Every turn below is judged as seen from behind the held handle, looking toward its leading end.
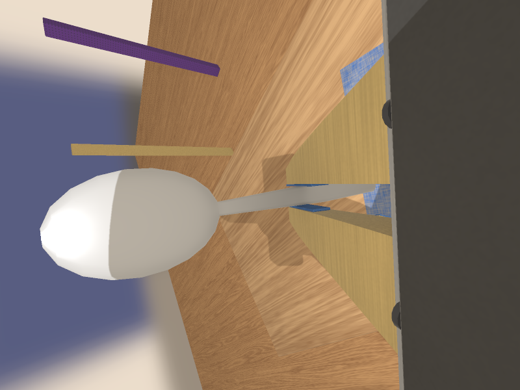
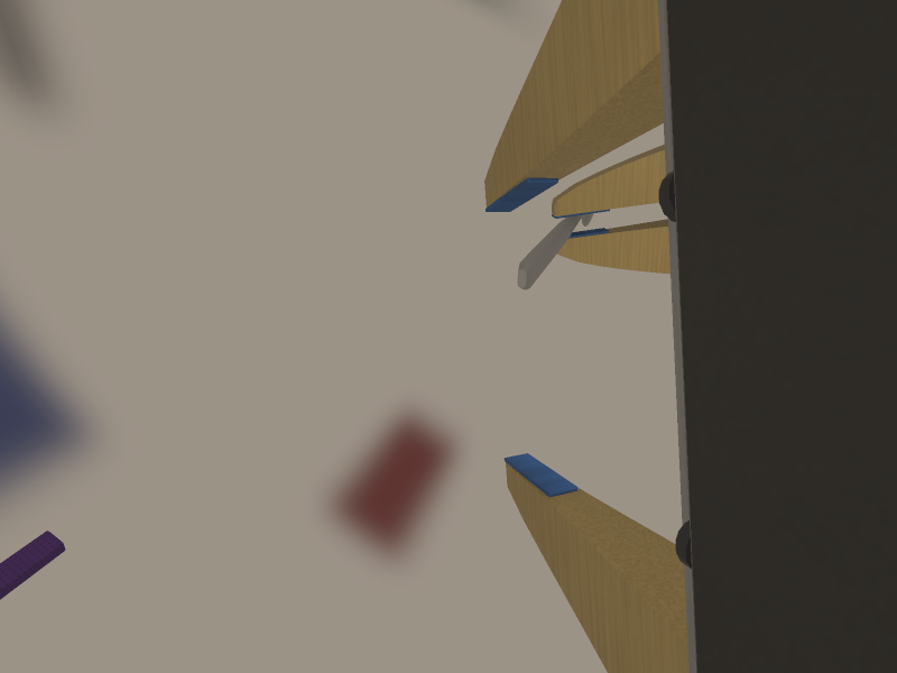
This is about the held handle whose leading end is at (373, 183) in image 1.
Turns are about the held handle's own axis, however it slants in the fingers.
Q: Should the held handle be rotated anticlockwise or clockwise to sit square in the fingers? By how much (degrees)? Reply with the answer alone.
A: 8° clockwise
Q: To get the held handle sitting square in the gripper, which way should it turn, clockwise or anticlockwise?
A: clockwise
